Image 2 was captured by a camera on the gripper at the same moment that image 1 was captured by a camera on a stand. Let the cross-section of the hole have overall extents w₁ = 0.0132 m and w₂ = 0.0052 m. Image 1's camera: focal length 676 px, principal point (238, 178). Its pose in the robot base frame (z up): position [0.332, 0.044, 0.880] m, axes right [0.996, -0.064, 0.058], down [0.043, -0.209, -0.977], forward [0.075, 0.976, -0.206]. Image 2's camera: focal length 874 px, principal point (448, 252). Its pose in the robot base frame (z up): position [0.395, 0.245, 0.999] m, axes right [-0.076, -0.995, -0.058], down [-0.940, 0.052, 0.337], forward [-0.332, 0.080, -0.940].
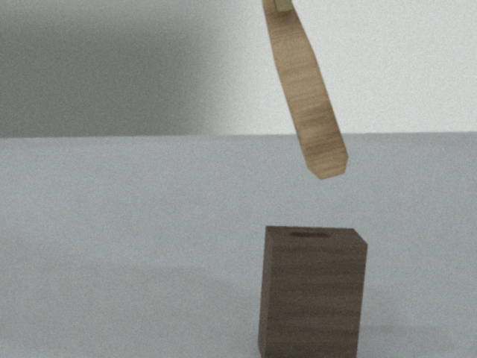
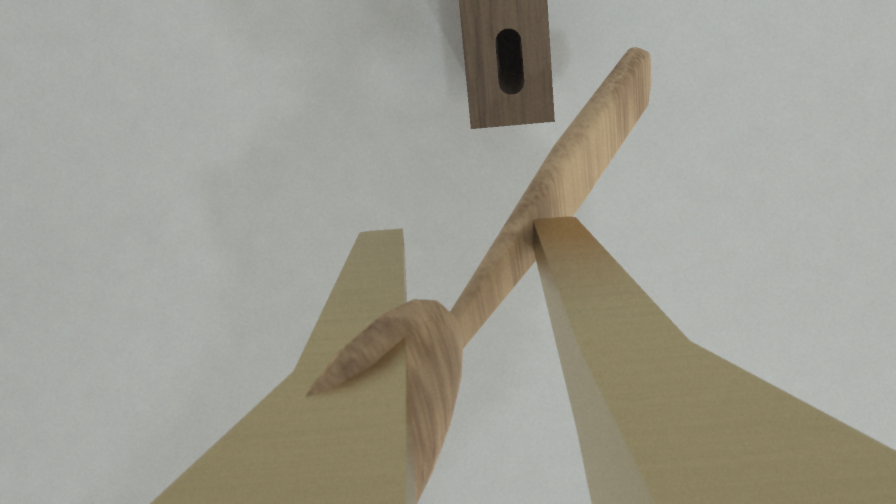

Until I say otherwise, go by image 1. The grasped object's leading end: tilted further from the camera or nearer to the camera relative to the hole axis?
Nearer

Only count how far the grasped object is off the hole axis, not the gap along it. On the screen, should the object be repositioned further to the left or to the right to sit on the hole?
It should be repositioned further to the left.

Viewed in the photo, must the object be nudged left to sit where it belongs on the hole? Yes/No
Yes

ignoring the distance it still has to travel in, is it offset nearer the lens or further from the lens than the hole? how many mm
nearer the lens, 23 mm

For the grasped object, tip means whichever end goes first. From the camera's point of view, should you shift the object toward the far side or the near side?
The far side

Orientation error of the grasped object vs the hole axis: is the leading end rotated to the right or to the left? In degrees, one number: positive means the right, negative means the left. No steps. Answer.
22

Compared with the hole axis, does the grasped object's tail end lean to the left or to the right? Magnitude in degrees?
Left, 22°

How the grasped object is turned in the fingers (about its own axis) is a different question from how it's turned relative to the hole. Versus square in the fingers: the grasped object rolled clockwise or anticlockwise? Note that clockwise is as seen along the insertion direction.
Anticlockwise
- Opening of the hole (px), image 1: (310, 234)
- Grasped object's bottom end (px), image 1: (332, 176)
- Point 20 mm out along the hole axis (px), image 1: (315, 172)
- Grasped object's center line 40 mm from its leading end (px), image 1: (290, 45)
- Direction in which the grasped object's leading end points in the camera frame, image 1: [0.27, 0.93, -0.23]
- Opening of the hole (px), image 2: (509, 61)
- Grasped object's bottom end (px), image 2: (644, 69)
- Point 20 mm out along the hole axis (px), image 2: (510, 76)
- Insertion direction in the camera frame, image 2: [0.06, -0.34, 0.94]
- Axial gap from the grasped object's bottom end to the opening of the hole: 24 mm
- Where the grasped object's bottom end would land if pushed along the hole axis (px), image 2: (626, 52)
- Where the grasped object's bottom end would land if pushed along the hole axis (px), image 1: (325, 258)

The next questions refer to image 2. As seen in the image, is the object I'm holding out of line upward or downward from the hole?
upward
